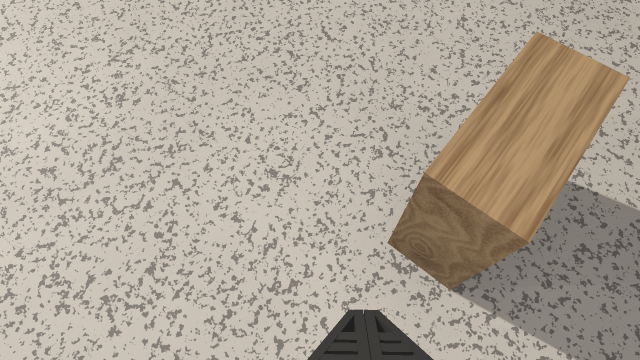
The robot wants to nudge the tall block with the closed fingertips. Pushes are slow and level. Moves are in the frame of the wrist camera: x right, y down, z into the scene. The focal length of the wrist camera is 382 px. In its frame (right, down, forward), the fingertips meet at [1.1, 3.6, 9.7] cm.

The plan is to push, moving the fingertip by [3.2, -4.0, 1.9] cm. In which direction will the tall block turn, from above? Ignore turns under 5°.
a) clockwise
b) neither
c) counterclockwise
a

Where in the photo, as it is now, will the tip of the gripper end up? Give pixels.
[461, 165]

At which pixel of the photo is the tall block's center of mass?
[488, 173]

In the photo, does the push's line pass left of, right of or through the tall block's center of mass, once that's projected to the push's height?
Left of it
